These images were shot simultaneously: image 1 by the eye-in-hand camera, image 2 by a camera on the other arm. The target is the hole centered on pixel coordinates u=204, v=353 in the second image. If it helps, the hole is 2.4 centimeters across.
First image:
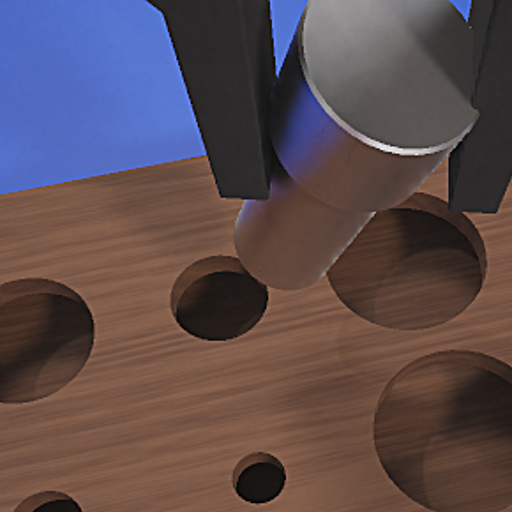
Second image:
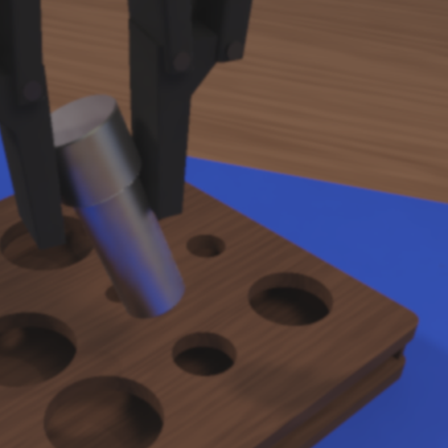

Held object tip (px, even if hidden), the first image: (282, 244)
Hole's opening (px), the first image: (219, 297)
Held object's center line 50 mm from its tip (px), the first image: (361, 116)
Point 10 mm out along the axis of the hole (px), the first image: (213, 275)
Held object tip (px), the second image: (156, 300)
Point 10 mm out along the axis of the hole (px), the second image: (205, 332)
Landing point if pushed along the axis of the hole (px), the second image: (157, 362)
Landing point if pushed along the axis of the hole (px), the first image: (290, 310)

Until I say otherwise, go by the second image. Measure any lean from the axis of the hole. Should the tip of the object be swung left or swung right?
It should be swung left.

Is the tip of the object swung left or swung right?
It's swung right.

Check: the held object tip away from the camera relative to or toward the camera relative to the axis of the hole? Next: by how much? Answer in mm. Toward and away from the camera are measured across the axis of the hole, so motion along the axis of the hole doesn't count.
Toward, 5.6 mm

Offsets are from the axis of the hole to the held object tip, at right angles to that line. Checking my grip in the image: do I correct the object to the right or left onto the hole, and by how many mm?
Right, 17.0 mm

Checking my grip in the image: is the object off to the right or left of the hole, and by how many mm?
Left, 17.0 mm

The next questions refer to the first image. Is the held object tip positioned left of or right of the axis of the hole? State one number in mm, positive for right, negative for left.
16.3

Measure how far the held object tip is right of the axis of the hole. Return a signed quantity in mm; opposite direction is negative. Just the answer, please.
16.3

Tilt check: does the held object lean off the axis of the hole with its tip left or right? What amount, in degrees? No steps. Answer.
Left, 15 deg

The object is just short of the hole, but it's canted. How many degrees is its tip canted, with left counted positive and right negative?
+15°

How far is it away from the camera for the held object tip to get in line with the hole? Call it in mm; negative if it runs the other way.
7.3

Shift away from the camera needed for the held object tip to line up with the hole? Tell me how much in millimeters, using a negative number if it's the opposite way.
7.3
